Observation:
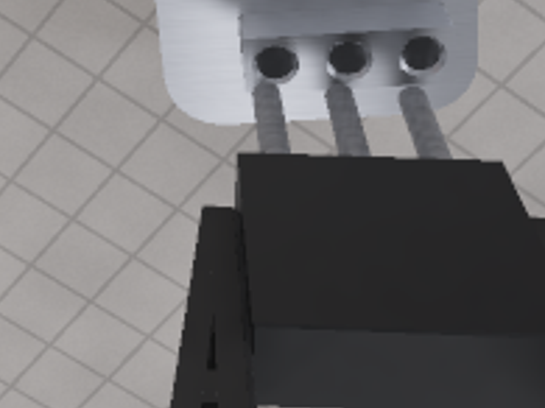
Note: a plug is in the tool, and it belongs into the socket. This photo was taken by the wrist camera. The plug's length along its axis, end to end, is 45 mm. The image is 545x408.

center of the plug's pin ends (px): (338, 95)
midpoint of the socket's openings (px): (348, 61)
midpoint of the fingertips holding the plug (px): (374, 240)
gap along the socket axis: 0.001 m
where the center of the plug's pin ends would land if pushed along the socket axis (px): (337, 90)

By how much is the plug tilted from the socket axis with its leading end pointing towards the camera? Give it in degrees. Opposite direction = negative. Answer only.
2

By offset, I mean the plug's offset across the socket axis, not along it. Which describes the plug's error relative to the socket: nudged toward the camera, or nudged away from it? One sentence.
It's nudged away from the camera.

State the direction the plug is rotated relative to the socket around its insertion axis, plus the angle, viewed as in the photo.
clockwise, 6°

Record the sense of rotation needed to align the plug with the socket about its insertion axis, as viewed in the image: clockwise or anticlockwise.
anticlockwise

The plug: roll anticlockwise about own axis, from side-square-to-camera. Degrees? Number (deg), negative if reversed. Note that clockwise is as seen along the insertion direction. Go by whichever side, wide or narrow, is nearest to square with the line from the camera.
-16

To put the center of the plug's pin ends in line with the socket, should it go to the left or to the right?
right
